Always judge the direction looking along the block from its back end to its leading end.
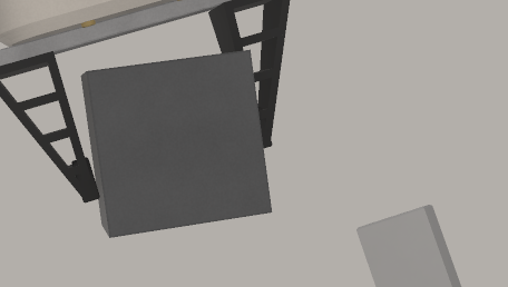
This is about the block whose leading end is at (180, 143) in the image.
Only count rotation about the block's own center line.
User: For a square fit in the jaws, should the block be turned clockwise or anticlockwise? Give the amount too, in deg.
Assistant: clockwise, 9°
